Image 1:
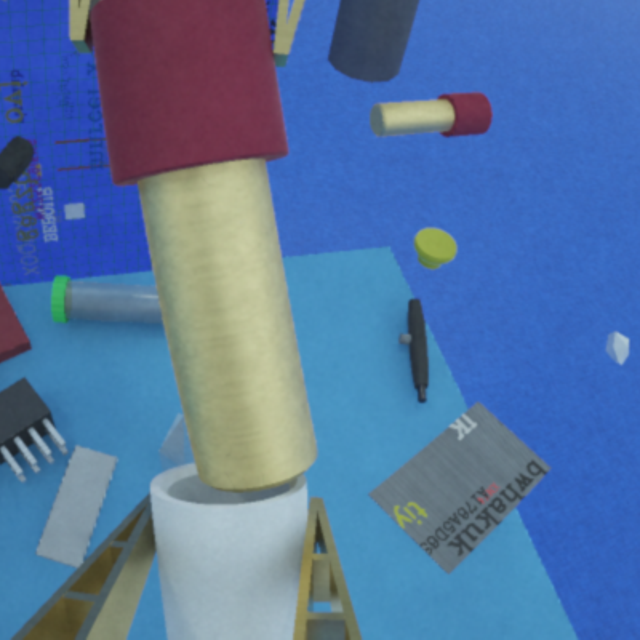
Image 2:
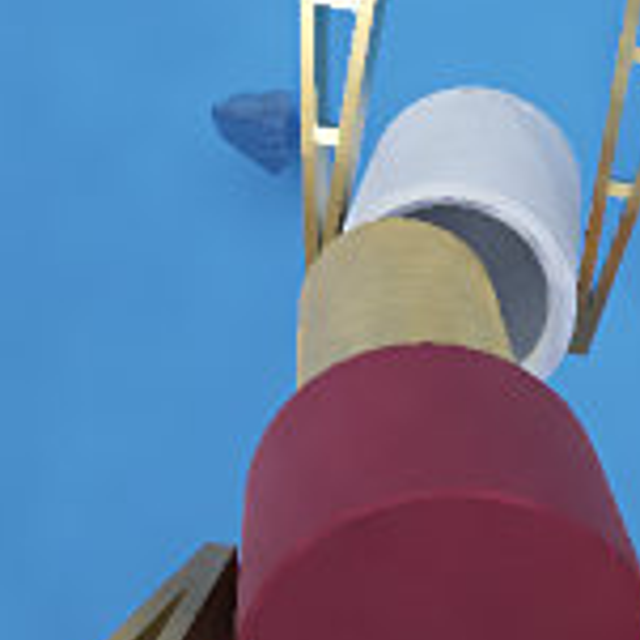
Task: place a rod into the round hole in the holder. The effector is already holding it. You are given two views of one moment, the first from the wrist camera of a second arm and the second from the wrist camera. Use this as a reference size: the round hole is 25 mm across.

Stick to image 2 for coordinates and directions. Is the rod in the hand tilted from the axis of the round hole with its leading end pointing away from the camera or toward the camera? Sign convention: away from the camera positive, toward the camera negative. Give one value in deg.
6.8

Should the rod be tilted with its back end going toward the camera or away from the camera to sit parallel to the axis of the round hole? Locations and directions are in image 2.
Away

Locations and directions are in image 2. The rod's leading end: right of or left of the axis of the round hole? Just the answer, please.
Left

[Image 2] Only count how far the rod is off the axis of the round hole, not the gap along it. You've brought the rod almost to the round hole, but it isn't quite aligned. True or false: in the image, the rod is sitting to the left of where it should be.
True

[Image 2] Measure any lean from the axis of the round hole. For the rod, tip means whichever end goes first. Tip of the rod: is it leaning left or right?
Left.

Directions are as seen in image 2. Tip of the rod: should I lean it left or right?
Right.
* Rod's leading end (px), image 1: [259, 469]
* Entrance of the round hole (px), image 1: [228, 481]
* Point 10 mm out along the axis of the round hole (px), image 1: [225, 434]
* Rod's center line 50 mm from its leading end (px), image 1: [210, 224]
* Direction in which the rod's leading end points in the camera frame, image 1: [0.16, 0.98, 0.10]
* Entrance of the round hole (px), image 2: [449, 303]
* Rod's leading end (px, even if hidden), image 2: [397, 310]
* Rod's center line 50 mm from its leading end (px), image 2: [419, 469]
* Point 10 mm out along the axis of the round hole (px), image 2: [442, 335]
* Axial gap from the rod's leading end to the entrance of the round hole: 2.3 mm
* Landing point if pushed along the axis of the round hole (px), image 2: [399, 303]
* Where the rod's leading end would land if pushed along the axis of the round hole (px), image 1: [259, 479]

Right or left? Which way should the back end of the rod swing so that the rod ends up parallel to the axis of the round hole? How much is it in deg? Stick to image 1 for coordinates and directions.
Right, 9.0 deg

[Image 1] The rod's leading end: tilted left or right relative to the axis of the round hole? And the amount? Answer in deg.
Right, 9.0 deg

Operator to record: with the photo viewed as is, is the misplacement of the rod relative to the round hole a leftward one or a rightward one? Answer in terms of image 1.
Rightward
